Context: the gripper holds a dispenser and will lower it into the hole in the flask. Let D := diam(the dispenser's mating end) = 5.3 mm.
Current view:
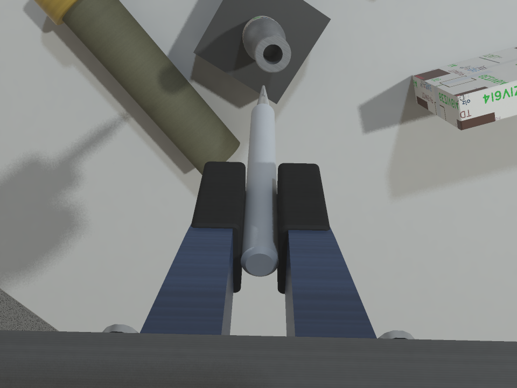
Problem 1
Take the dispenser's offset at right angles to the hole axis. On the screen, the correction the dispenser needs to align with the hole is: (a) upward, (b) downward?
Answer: (a) upward
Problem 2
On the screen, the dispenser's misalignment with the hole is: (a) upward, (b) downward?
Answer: (b) downward
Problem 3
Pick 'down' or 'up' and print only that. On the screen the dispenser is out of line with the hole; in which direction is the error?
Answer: down
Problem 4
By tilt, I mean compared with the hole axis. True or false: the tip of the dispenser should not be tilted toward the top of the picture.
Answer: True
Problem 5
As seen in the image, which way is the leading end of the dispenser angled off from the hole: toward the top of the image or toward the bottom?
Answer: top
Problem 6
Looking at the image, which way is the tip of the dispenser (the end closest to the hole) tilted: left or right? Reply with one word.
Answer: right
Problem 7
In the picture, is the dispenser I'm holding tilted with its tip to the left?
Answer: No
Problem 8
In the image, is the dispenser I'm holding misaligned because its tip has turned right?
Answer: Yes
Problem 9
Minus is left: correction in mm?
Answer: 4 mm
